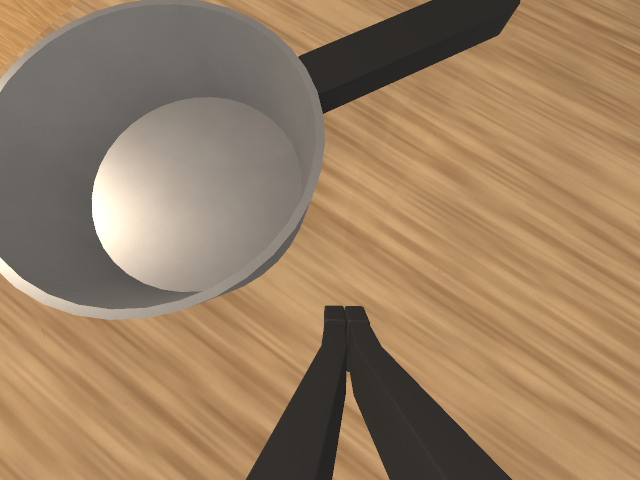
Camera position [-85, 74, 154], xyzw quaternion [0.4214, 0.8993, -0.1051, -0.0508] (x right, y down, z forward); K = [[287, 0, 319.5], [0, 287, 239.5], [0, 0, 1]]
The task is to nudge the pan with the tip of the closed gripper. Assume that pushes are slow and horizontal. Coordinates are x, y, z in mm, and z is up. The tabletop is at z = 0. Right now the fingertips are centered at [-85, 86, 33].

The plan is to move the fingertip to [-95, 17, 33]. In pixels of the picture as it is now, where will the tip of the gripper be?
[235, 206]

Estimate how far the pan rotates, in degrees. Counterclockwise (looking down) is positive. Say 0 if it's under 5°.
0

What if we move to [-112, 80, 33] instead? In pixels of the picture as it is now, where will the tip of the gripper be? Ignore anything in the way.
[372, 266]

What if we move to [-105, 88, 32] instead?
[375, 292]
